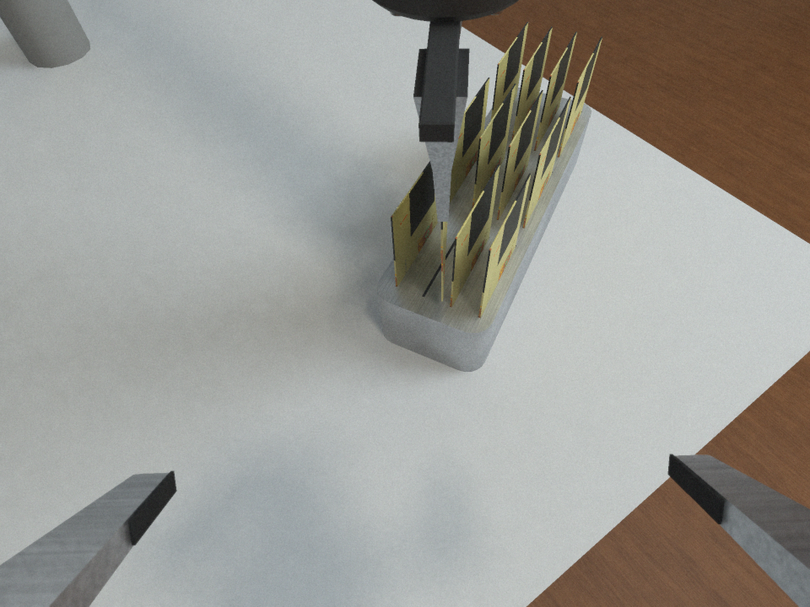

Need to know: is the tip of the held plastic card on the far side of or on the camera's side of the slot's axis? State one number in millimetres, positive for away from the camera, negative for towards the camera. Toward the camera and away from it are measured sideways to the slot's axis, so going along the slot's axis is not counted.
-5.9
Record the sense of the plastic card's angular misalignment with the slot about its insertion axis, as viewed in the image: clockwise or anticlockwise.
anticlockwise
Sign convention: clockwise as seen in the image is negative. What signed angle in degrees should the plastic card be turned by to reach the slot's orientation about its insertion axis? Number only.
-21
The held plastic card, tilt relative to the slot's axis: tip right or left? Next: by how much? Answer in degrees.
1° right
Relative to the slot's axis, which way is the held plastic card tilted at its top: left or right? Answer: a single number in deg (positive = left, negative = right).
1
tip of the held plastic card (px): [444, 259]
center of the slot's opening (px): [444, 260]
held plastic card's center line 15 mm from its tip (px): [444, 241]
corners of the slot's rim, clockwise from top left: [461, 228], [463, 229], [425, 295], [422, 294]
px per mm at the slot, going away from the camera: 1.4
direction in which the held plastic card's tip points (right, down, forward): [0.06, 0.52, 0.85]
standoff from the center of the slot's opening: 8.3 mm
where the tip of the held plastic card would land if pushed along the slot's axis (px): [444, 269]
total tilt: 4°
